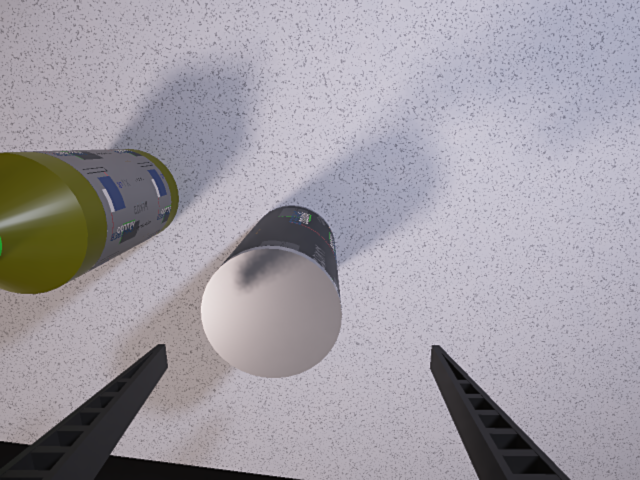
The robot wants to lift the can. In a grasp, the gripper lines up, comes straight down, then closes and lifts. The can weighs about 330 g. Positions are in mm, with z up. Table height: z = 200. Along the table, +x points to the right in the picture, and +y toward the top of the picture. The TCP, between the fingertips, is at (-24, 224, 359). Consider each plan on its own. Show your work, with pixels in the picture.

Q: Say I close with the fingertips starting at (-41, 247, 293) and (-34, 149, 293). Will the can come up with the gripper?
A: Open fingertips: (275, 247) and (292, 406)
Their height above the table: 93 mm
Way in: a finger hits the can at (277, 258).
Answer: No

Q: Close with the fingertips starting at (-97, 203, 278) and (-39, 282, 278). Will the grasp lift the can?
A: Open fingertips: (185, 311) and (279, 177)
Their height above the table: 78 mm
Way in: clear.
The fingers overlap it by 44 mm from their tips.
They meet a corner or a slope.
That's too steep for friction to hold.
Answer: No

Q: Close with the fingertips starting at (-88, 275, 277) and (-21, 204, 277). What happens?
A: Open fingertips: (191, 190) and (313, 310)
Their height above the table: 77 mm
Way in: a finger hits the can at (308, 361).
Answer: A finger hits the can on the way in.

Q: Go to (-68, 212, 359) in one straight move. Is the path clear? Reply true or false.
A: Path of the gripper's tip: (298, 356) to (184, 383)
Height above the table: 159 mm to 159 mm
Nothing is in the way.
Answer: true

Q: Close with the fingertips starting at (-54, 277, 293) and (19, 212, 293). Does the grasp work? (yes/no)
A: Open fingertips: (246, 191) and (386, 309)
Their height above the table: 93 mm
Way in: clear.
The fingers overlap it by 29 mm from their tips.
They meet a corner or a slope.
That's too steep for friction to hold.
Answer: no
